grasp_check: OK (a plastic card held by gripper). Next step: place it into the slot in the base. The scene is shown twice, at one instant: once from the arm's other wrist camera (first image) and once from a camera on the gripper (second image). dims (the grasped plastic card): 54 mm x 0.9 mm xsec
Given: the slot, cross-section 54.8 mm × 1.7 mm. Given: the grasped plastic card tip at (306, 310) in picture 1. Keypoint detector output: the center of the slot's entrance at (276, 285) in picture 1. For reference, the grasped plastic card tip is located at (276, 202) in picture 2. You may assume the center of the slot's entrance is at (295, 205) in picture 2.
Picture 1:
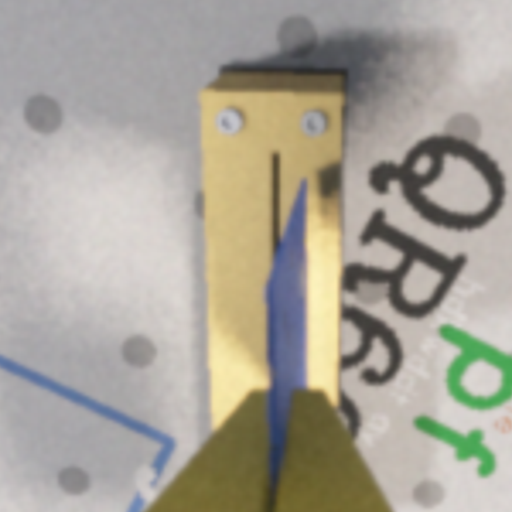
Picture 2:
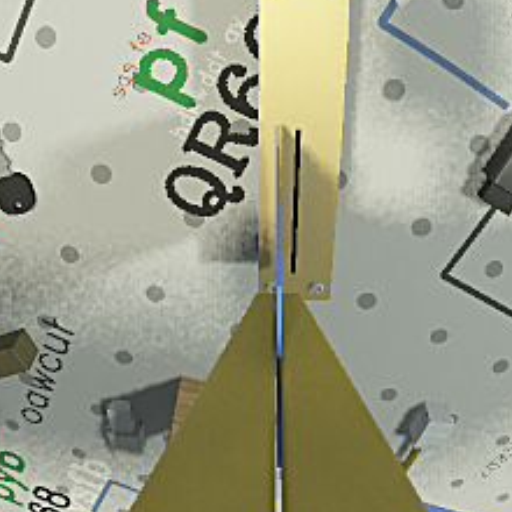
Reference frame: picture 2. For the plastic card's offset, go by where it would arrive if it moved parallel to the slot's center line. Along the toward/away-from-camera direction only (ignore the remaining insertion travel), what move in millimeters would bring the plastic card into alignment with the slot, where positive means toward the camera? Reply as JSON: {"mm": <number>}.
{"mm": -4}
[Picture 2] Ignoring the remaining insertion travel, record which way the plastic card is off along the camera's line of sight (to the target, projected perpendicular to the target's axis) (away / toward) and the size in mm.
Toward, 4 mm
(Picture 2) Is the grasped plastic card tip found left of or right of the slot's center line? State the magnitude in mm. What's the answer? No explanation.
Left, 6 mm
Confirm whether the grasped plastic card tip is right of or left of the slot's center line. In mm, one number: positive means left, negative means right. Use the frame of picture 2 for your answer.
6
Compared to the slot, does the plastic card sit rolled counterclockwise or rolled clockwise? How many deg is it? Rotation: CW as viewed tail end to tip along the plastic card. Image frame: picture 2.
Counterclockwise, 1.2°
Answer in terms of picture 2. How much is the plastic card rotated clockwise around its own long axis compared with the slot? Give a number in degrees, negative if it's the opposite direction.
-1.2
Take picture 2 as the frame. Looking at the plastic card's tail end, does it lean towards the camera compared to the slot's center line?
No
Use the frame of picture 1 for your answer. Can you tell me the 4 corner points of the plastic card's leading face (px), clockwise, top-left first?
(302, 183), (307, 183), (310, 426), (305, 426)
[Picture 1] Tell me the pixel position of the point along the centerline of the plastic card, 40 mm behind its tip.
(296, 377)
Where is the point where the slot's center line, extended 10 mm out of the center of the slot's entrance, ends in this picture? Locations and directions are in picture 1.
(272, 301)
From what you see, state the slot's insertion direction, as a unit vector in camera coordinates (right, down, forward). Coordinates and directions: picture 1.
[0.00, -0.40, 0.92]
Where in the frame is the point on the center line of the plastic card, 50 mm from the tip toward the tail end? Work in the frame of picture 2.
(277, 290)
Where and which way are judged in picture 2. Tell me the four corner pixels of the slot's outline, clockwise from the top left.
(295, 130), (301, 130), (295, 272), (290, 272)
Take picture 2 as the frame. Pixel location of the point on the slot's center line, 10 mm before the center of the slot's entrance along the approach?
(296, 217)
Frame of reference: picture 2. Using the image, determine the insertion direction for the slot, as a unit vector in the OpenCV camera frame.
[0.00, -0.52, 0.85]
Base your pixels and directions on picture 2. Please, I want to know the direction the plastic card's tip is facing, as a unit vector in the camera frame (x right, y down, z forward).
[-0.01, -0.57, 0.82]
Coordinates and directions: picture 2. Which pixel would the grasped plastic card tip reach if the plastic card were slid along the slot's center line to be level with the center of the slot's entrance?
(276, 196)
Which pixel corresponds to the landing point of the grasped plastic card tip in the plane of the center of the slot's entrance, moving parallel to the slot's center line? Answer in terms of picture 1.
(307, 302)
